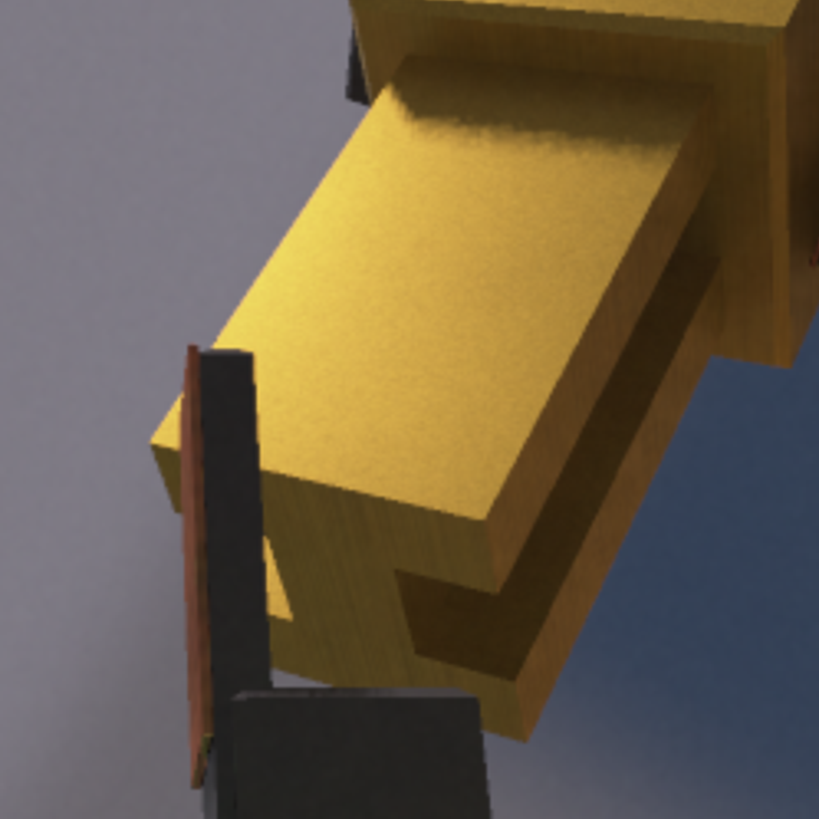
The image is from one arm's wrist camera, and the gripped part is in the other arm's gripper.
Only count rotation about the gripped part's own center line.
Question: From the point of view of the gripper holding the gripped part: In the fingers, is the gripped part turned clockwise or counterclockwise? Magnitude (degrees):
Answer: 16° clockwise

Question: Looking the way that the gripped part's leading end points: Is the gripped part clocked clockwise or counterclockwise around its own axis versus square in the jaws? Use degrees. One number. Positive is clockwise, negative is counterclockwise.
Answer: 16

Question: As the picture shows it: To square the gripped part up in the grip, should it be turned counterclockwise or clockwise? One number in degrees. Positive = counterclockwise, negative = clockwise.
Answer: -16
